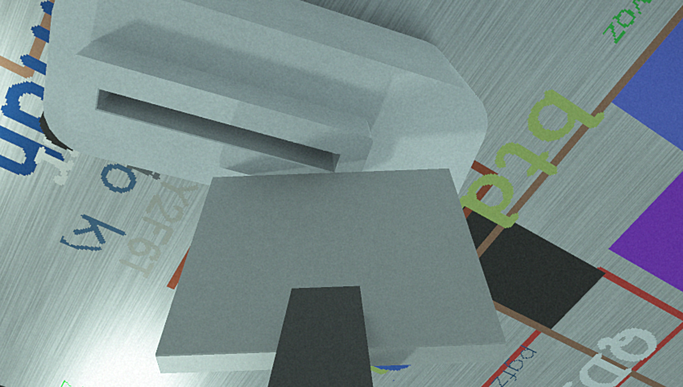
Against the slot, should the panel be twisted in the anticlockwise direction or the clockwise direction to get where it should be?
clockwise
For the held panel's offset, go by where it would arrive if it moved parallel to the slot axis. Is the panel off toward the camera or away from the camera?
away from the camera
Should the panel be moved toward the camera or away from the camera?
toward the camera
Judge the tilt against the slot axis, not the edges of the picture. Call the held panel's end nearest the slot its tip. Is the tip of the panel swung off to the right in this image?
Yes.
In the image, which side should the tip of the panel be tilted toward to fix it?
Left
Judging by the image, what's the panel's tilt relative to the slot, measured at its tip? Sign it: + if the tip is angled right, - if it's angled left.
2°
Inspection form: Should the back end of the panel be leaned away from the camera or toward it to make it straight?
The back end should be leaned 5° toward the camera.
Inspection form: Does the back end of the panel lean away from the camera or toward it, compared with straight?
The back end leans 5° away from the camera.
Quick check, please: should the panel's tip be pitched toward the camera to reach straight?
No
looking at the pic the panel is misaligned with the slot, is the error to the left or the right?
to the right
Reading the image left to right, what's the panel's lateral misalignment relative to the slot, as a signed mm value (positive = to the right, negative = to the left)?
+25.7 mm
